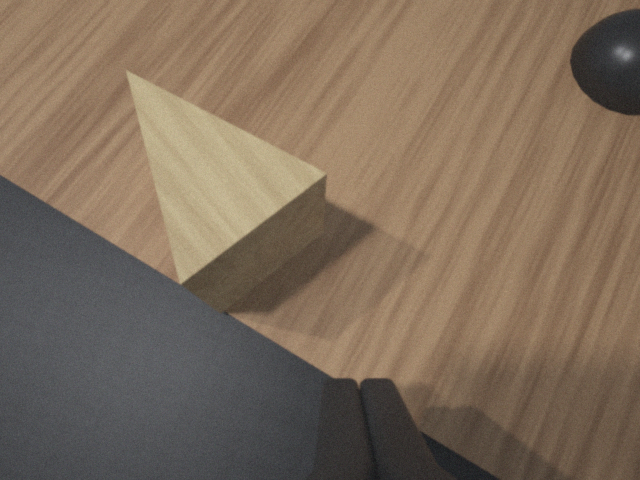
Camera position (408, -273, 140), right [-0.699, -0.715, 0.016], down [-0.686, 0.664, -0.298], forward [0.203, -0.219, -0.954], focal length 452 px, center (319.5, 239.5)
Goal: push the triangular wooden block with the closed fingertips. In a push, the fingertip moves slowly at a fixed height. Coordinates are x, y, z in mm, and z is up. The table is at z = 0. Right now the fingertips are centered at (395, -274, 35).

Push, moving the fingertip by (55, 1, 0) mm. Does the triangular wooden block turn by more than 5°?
Yes
